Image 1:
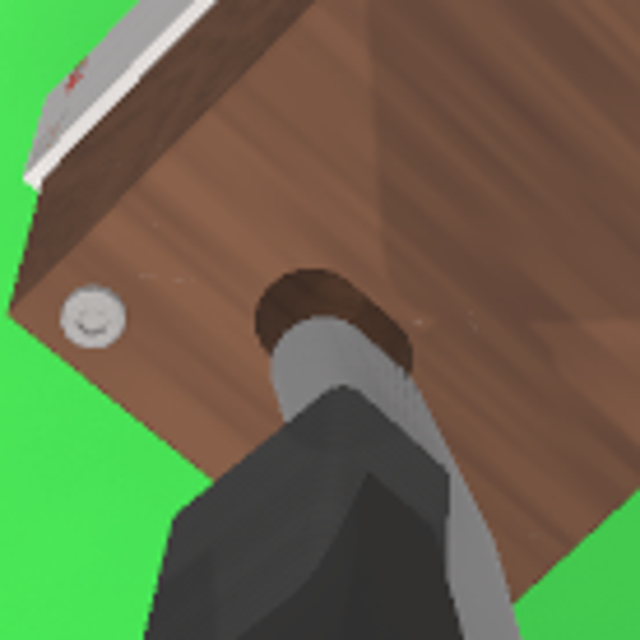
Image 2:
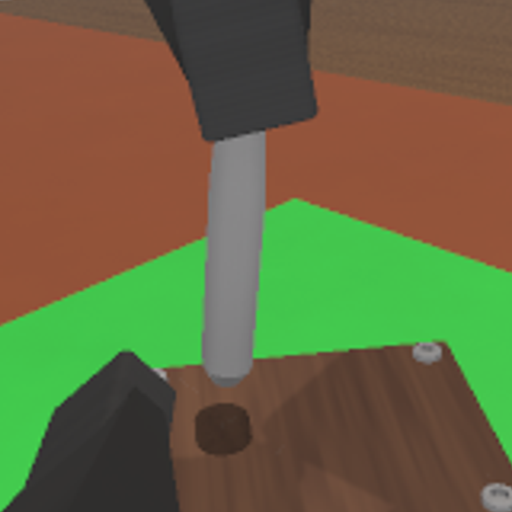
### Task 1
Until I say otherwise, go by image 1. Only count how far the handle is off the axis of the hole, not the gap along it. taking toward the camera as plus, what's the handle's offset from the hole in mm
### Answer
+2.0 mm
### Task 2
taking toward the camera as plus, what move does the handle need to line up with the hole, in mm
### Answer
-2.0 mm
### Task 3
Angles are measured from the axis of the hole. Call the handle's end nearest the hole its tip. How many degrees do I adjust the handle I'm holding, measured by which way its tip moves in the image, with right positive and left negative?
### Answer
6°
